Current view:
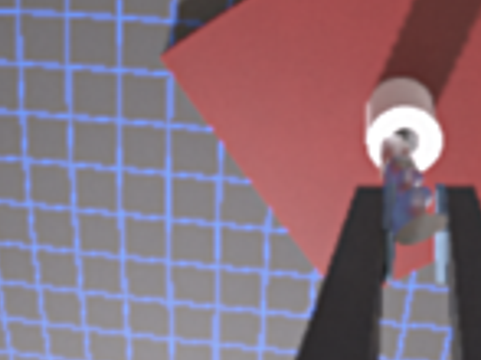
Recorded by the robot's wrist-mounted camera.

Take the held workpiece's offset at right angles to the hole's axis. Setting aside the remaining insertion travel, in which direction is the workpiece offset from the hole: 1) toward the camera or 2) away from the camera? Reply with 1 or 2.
1
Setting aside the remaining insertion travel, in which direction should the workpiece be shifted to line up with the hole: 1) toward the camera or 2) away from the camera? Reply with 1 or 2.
2
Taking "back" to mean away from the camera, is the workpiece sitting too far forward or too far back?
too far forward
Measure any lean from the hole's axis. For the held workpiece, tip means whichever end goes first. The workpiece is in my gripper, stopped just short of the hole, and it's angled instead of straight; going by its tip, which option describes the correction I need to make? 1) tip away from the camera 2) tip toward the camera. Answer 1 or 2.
2
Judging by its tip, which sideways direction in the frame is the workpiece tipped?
Left
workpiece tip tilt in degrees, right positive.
-2
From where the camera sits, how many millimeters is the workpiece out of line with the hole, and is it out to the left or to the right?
4.5 mm, to the left
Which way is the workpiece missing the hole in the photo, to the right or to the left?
It's missing it to the left.
